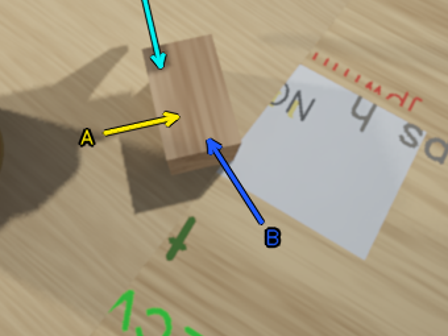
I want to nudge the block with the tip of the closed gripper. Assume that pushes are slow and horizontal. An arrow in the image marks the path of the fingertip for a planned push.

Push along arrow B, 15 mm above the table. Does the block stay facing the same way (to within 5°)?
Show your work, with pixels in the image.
The push goes from (261, 222) to (209, 141).
In the image, it goes mostly up.
The center of mass is at (190, 108).
The push's line passes through the center of mass.
Pushing up, through the center of mass, slides it with almost no turn.
Answer: Yes.
